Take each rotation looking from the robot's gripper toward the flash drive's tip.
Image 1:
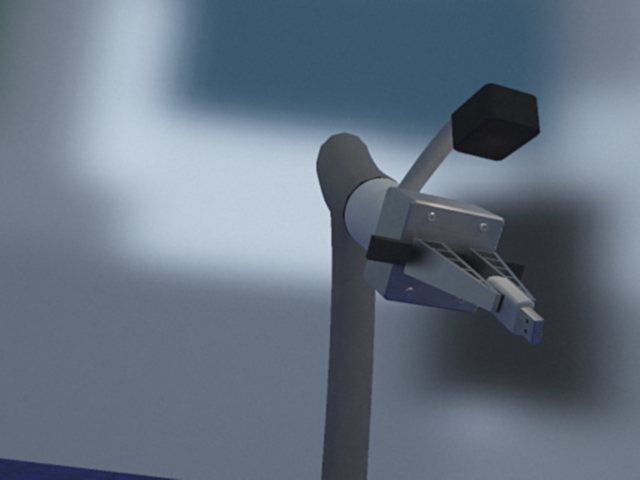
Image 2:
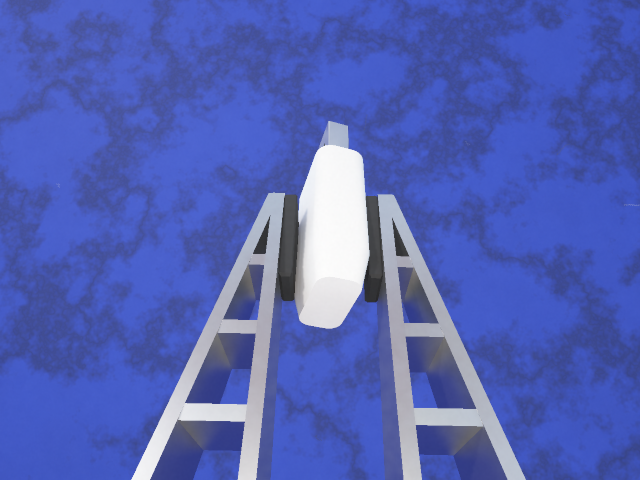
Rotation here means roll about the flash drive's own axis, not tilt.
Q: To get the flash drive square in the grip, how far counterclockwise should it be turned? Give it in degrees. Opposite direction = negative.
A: 16.3

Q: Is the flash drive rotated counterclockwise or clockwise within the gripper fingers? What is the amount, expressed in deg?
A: clockwise, 16.3°
